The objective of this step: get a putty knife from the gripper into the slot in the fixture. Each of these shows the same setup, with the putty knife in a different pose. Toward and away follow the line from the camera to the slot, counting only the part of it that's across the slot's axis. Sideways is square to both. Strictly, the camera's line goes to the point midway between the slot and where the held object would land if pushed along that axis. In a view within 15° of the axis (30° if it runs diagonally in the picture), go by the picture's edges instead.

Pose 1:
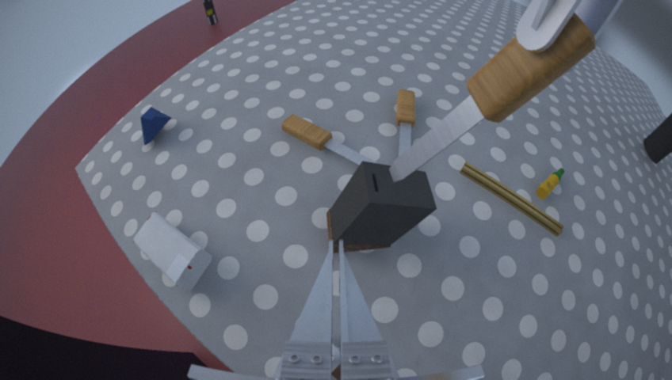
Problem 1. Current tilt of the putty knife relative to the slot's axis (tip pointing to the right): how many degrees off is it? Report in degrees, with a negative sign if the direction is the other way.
-8
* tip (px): (391, 175)

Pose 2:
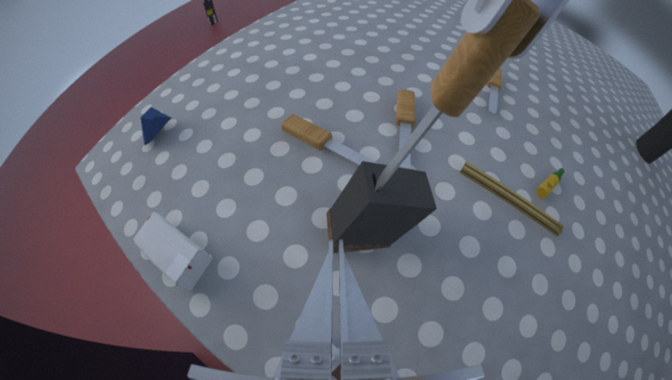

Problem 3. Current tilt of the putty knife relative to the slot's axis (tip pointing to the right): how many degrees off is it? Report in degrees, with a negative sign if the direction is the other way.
0

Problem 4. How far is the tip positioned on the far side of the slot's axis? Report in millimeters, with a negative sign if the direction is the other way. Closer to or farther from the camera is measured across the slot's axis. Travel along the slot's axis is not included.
-2.2
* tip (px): (376, 186)

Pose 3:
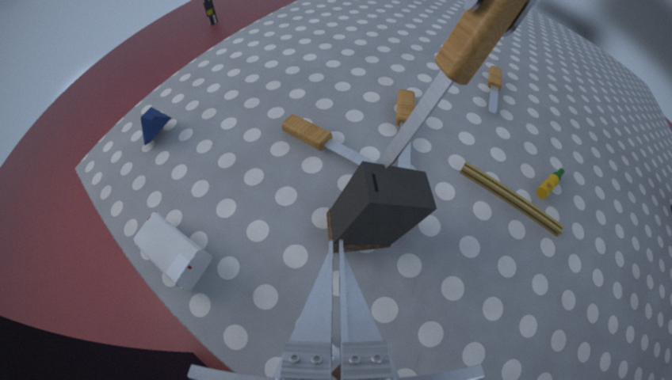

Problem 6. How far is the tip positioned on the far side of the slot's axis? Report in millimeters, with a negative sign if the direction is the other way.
+14.5
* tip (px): (384, 163)

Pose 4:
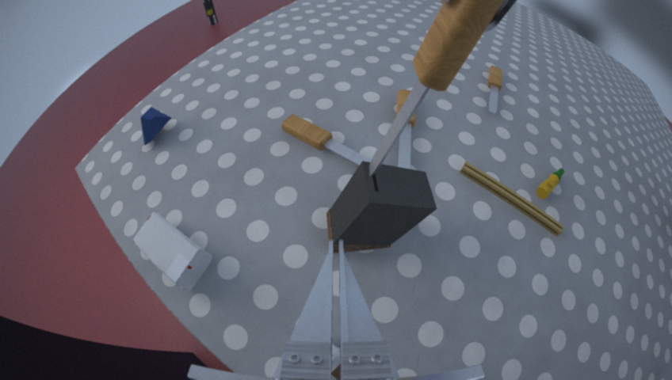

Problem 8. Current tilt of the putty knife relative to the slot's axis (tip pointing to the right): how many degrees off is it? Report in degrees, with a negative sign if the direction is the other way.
+3

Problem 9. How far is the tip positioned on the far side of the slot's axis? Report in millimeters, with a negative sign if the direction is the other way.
+2.0
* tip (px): (370, 171)

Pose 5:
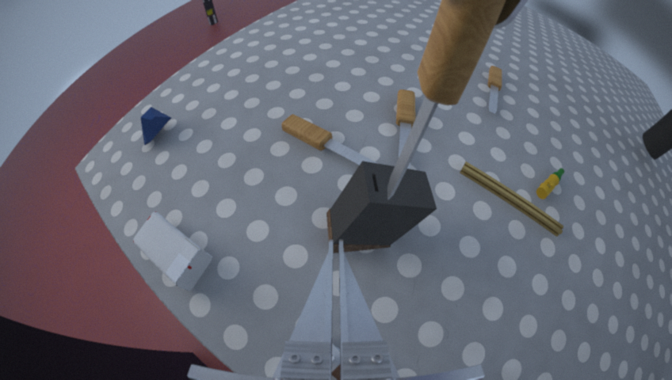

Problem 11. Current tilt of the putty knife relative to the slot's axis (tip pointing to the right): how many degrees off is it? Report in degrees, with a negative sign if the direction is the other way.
+10

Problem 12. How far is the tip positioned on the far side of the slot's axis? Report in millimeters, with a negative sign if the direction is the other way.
-9.4
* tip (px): (388, 193)

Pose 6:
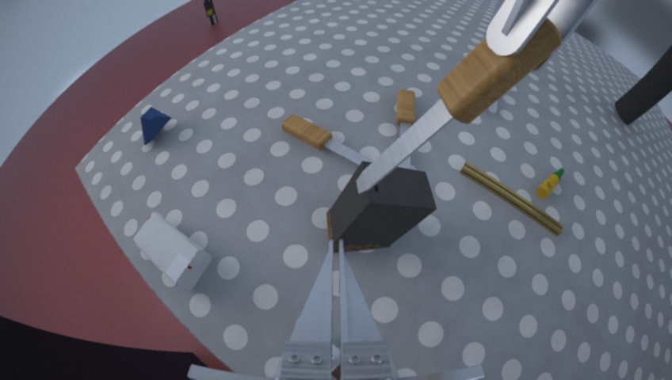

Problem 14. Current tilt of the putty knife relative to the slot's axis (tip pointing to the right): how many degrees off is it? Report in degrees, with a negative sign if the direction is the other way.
-9

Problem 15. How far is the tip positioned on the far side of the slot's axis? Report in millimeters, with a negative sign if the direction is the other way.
-13.1
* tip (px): (357, 187)

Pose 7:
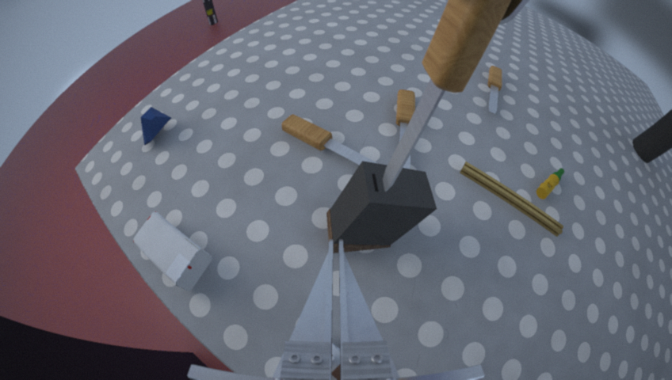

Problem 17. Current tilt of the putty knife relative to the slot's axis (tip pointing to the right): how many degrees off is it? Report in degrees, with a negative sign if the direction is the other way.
+8

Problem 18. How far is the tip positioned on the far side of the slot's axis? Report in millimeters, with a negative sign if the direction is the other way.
-6.7
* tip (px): (384, 185)
